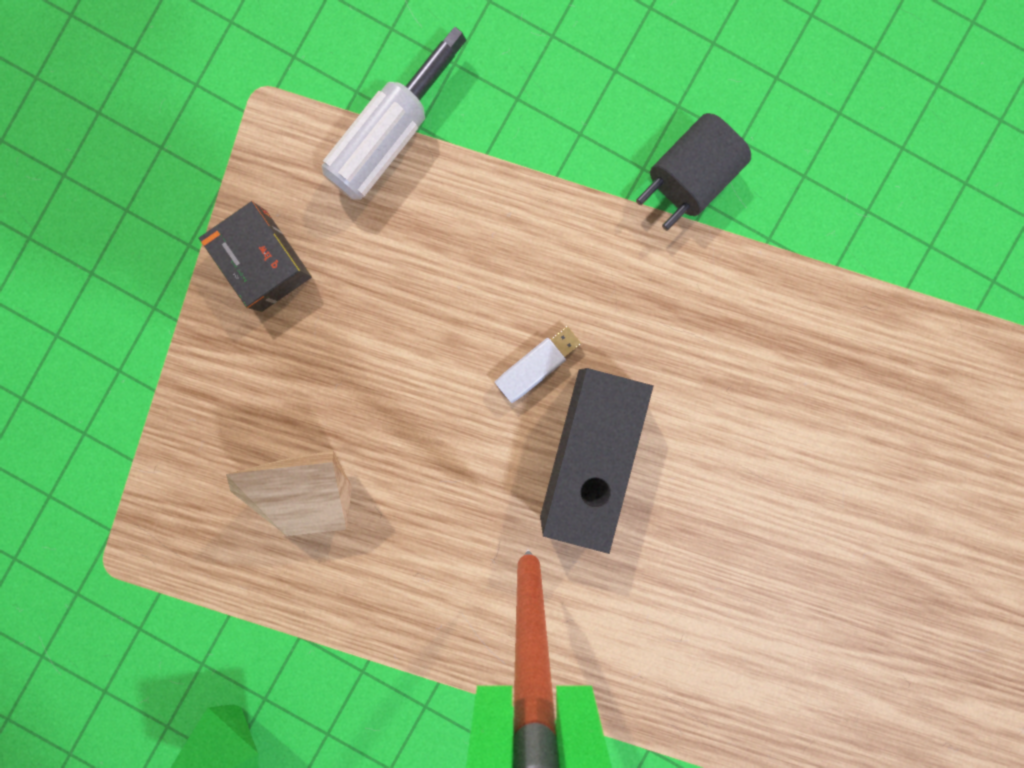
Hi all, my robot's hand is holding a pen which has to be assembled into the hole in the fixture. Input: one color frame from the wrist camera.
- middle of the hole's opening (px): (595, 492)
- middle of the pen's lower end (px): (528, 550)
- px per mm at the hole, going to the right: 2.1

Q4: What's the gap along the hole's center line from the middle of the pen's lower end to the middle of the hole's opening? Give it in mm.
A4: Hard to tell when looking along the axis: about 0 to 14 mm. A look from the side would settle it.
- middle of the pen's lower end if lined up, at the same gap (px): (597, 495)
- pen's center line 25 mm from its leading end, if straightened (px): (529, 569)
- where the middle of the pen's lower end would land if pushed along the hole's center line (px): (528, 546)

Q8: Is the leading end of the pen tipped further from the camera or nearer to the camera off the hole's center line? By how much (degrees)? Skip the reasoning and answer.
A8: 0°

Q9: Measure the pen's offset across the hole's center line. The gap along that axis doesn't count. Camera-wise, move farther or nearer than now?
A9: Nearer

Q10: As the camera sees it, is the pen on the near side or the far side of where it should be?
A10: the far side

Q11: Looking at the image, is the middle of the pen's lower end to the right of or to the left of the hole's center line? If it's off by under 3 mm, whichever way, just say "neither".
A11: left

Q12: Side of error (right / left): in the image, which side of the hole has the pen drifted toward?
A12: Left
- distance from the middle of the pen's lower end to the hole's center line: 41 mm
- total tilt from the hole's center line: 0°
